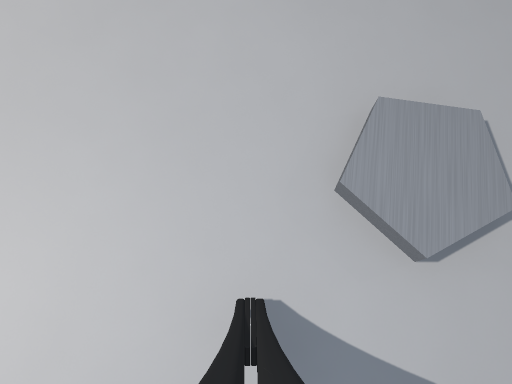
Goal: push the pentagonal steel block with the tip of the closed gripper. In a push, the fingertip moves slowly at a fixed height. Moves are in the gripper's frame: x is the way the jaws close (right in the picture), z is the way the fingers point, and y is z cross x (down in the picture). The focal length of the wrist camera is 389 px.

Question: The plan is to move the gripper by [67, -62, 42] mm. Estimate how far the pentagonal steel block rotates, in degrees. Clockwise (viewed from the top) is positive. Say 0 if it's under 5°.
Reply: 37
